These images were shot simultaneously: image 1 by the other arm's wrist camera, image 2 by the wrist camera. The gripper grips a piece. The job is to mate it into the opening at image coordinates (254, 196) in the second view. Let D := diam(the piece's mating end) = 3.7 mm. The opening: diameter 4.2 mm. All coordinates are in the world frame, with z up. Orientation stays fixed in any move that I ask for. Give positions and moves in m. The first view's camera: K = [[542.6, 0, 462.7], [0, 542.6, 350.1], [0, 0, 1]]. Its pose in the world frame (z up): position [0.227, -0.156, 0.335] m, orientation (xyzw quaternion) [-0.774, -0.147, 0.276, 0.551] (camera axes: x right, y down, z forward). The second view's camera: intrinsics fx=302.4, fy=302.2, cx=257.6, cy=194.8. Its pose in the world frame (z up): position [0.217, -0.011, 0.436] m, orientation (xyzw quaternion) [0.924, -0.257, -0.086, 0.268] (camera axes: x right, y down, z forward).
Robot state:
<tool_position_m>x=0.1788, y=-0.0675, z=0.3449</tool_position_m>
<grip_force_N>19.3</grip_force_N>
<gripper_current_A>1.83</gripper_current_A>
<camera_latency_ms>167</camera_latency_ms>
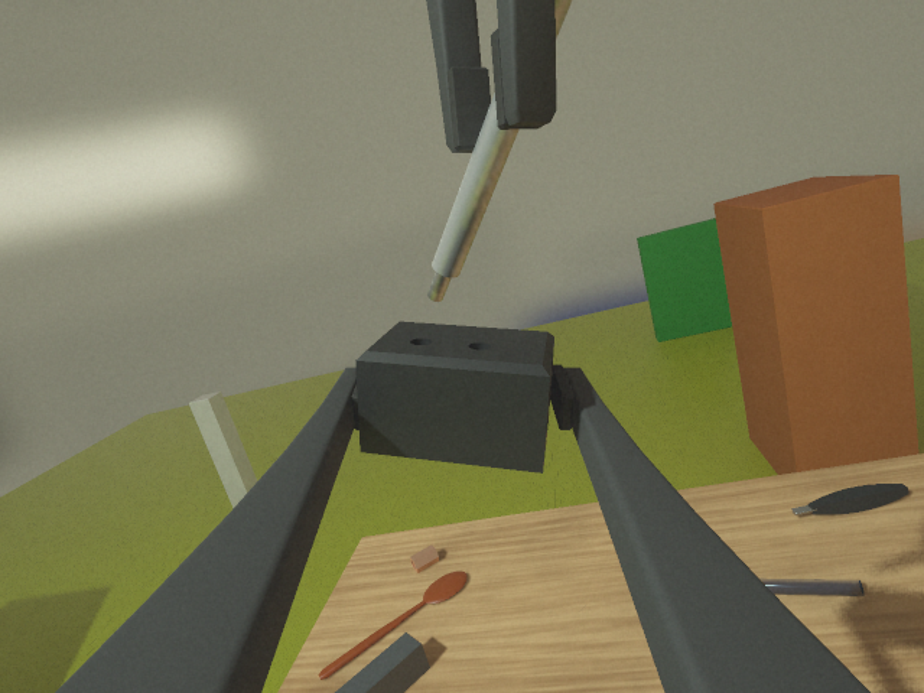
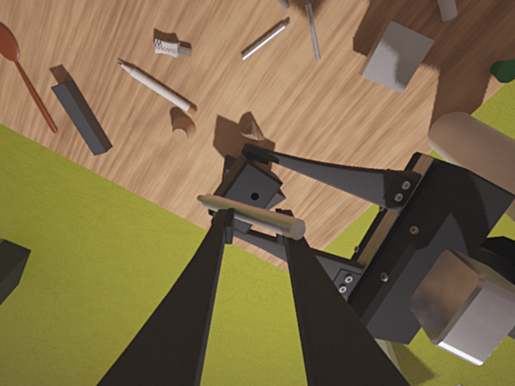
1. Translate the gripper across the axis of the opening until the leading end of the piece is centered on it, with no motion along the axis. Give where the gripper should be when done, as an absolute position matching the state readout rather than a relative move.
x=0.1994, y=-0.0834, z=0.3405
